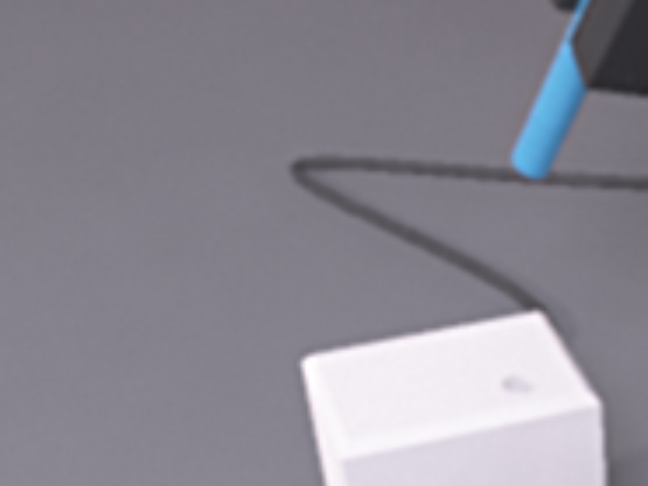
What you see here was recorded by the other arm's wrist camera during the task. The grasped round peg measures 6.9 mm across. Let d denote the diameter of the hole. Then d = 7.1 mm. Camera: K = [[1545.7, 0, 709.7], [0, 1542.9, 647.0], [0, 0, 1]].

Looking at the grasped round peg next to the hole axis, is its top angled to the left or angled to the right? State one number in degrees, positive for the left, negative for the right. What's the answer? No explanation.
-23.0
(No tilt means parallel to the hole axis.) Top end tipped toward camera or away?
toward
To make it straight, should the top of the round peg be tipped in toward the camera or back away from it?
It should be tipped 18.3 degrees back away from the camera.
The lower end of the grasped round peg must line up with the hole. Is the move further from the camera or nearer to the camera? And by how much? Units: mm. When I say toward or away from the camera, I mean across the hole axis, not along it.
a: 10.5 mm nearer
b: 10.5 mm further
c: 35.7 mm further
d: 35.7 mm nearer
a
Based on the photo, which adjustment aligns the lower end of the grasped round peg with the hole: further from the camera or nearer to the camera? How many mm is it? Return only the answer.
Nearer, 10.5 mm
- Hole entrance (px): (520, 383)
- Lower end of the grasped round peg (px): (531, 163)
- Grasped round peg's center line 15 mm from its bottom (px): (561, 97)
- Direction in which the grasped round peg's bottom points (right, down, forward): [-0.43, 0.49, 0.76]
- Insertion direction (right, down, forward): [0.00, 0.74, 0.67]
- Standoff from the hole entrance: 37.8 mm
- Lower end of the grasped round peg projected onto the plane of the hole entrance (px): (546, 352)
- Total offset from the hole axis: 11.8 mm
